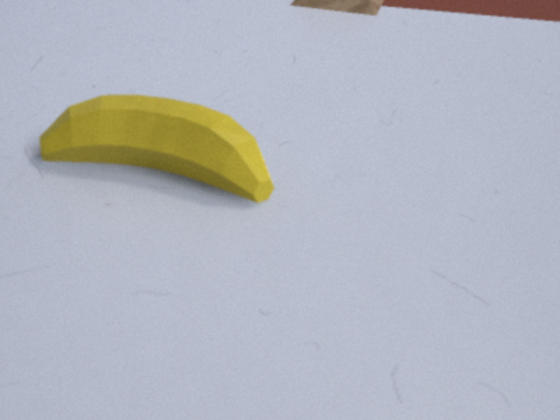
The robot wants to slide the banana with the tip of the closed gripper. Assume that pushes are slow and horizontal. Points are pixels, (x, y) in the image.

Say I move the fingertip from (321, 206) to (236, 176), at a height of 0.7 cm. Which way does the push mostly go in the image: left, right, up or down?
left

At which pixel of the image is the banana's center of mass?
(158, 139)

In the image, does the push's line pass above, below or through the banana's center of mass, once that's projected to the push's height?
Through it

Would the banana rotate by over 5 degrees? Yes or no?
No
